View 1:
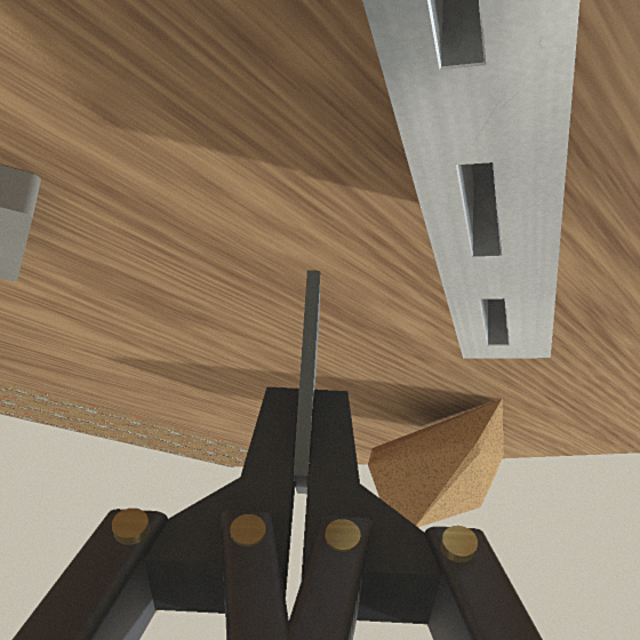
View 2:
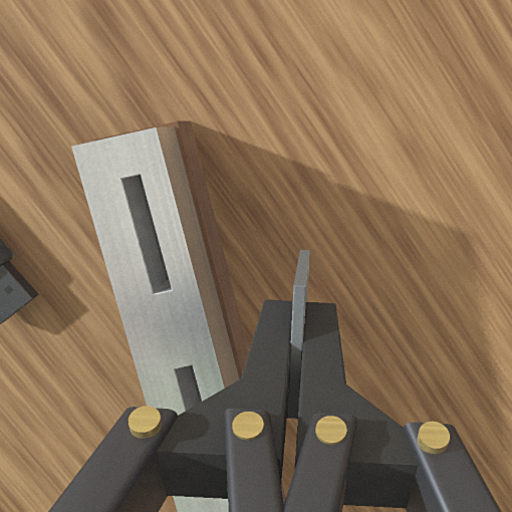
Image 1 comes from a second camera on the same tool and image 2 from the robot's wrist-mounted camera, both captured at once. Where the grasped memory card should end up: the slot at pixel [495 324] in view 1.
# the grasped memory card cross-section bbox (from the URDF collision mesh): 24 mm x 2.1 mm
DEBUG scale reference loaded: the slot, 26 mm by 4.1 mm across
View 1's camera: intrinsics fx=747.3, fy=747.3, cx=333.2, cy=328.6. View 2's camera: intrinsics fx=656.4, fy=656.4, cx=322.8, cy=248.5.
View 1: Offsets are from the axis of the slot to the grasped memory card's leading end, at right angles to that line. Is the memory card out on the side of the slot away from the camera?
No

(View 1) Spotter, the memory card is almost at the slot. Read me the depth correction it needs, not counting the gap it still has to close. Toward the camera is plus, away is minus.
-16.6 mm

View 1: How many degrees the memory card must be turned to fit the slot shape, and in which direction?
15.6° counterclockwise

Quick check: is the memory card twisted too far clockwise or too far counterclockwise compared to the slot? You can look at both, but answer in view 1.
clockwise

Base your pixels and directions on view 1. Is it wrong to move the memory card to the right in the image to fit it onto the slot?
No

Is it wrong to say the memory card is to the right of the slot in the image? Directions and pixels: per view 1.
Yes

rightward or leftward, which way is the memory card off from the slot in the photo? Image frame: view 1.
leftward
